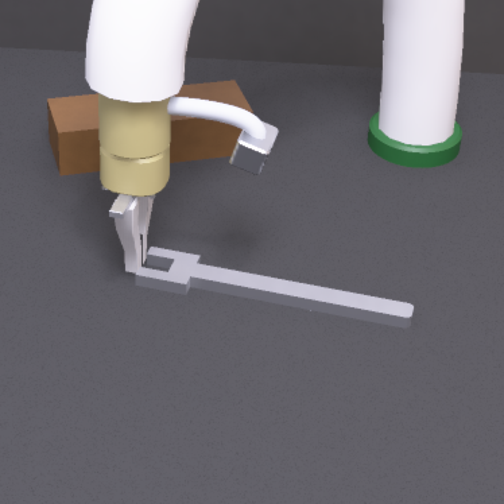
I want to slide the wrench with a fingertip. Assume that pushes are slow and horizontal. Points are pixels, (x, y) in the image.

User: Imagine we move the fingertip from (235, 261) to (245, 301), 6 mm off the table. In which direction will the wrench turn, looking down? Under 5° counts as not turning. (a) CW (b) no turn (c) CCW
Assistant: c
